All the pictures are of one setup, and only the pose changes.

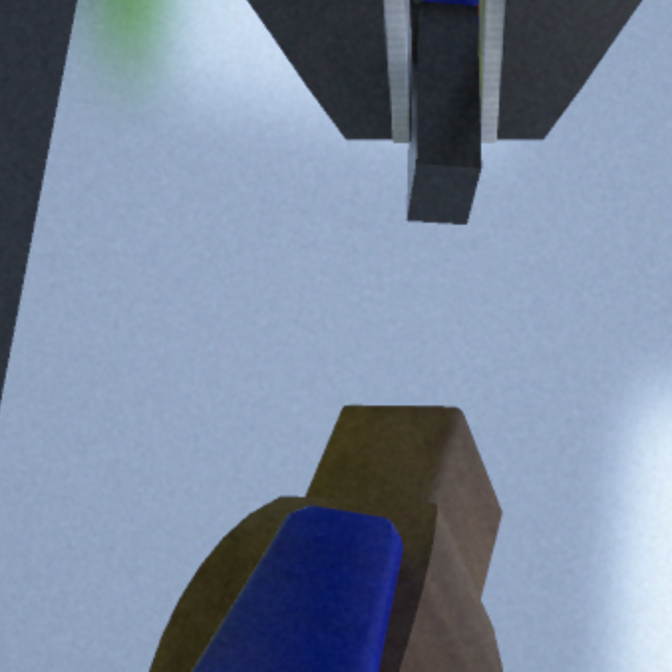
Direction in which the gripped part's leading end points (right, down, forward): [0.26, -0.65, 0.71]

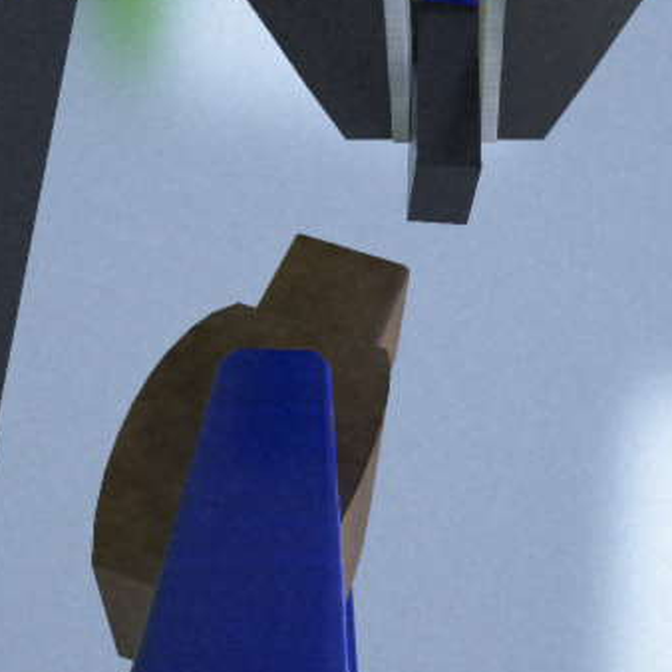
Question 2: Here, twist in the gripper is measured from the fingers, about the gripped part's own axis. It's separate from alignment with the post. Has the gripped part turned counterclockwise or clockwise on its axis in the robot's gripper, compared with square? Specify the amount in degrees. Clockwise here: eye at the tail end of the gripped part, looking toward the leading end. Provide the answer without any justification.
Clockwise, 2°
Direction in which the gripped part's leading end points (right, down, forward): [0.28, -0.69, 0.67]

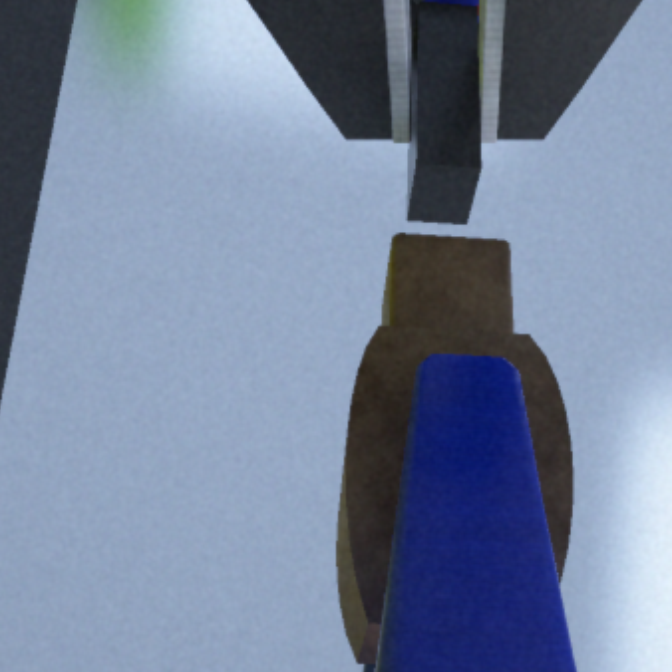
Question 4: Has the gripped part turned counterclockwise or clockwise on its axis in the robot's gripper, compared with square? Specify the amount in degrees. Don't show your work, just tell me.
0°
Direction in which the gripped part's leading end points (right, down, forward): [0.00, -0.85, 0.52]

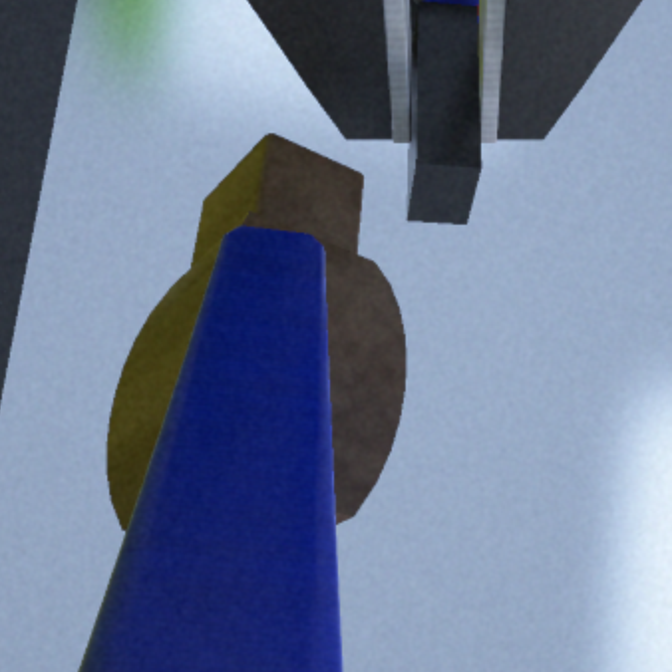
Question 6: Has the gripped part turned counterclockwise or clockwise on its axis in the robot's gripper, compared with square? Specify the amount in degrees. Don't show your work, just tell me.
Clockwise, 26°
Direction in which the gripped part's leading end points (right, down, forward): [0.03, -0.84, 0.54]

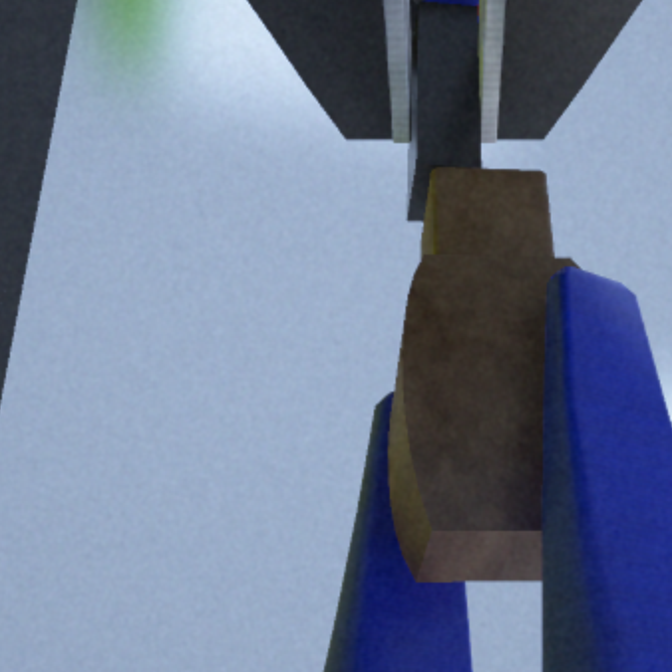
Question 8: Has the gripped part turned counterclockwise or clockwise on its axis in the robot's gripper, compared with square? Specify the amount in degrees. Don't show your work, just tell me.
Counterclockwise, 26°
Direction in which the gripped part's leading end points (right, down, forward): [-0.03, -0.86, 0.51]
